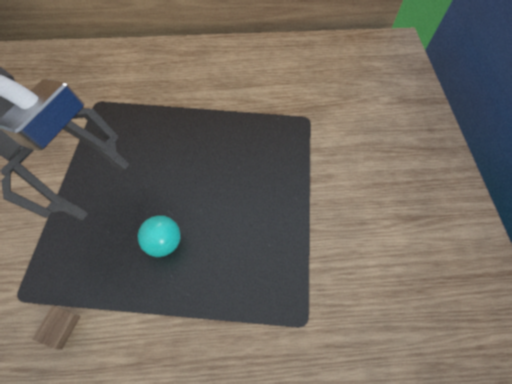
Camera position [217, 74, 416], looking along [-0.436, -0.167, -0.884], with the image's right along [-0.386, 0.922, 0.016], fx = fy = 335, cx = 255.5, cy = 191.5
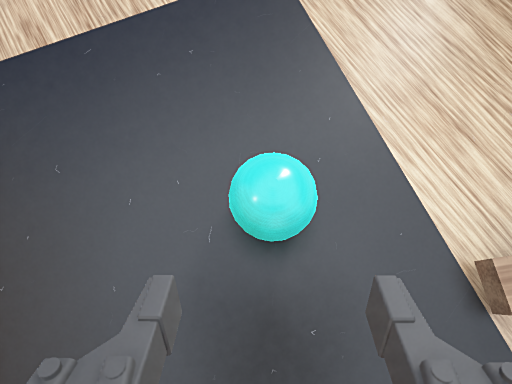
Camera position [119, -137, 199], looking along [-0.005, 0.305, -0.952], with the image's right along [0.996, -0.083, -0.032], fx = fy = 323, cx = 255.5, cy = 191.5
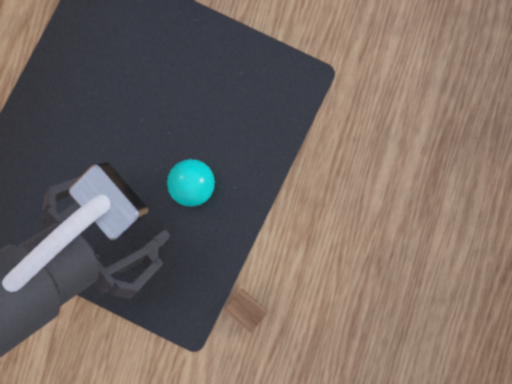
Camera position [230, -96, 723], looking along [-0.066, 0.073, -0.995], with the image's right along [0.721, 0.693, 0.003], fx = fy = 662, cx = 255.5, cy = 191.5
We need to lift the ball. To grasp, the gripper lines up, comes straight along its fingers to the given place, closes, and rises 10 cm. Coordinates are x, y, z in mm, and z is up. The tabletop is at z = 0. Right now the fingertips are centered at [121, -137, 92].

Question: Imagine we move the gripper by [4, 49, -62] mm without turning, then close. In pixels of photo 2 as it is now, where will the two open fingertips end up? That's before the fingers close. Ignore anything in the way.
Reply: [214, 200] and [325, 199]

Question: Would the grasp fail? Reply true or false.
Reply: false

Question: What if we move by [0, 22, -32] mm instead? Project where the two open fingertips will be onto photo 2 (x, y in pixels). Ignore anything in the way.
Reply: [197, 241] and [336, 241]

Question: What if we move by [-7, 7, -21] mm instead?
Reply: [175, 275] and [331, 275]

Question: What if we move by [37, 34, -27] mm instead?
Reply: [280, 203] and [421, 202]
